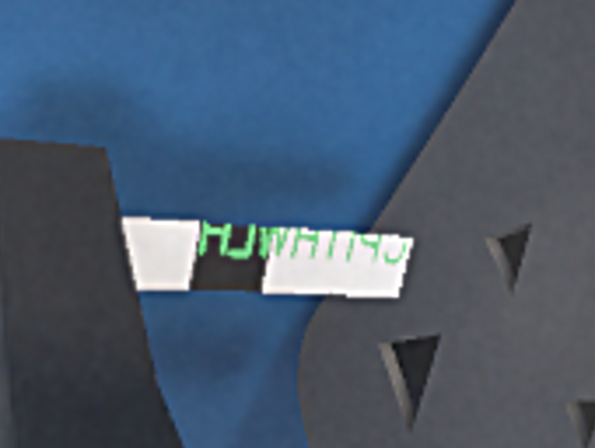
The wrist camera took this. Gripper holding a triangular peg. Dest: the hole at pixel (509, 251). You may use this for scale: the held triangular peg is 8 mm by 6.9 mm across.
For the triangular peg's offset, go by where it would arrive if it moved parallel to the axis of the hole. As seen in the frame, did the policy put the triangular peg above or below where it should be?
Below

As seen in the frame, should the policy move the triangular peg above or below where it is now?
Above

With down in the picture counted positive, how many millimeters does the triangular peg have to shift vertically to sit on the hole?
-2.5 mm

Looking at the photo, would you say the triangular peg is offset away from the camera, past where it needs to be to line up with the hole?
Yes

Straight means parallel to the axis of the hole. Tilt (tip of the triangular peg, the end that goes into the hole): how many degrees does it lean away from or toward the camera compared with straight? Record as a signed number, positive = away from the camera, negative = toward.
3°

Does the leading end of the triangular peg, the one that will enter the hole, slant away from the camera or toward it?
away

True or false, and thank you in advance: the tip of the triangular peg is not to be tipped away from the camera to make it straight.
True
